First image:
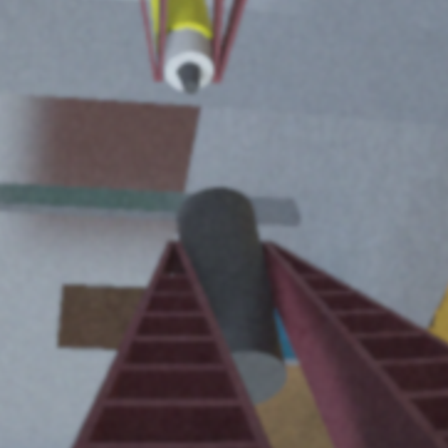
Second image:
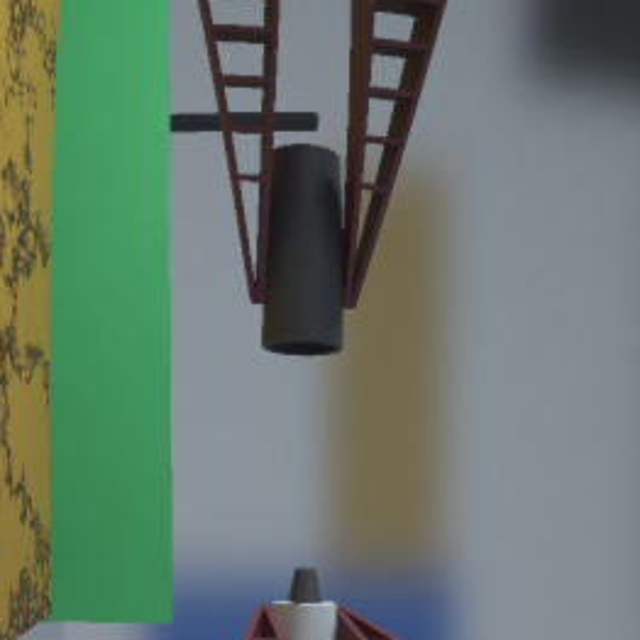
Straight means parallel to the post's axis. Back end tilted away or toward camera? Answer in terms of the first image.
toward

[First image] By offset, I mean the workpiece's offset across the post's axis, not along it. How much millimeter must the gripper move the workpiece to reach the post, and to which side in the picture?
2 mm to the left
